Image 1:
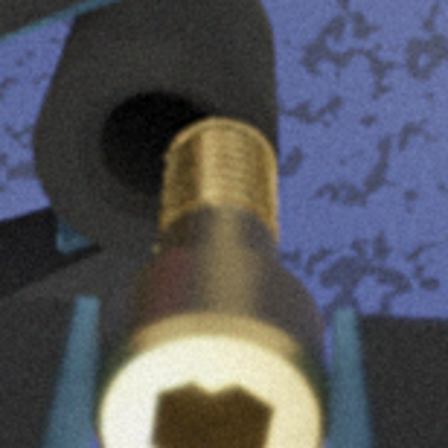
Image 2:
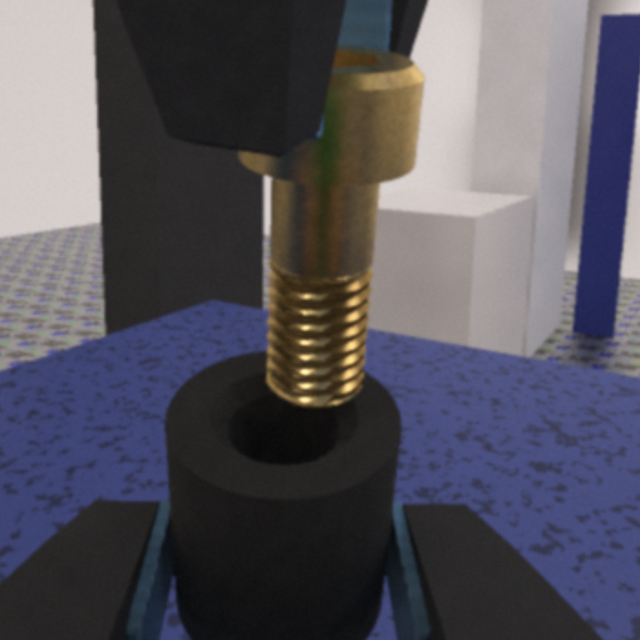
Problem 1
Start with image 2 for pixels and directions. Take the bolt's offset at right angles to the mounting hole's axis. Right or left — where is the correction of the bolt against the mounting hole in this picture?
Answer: Left
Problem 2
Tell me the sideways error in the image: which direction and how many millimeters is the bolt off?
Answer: Right, 3 mm
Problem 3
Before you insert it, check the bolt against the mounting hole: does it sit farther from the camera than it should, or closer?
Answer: Farther
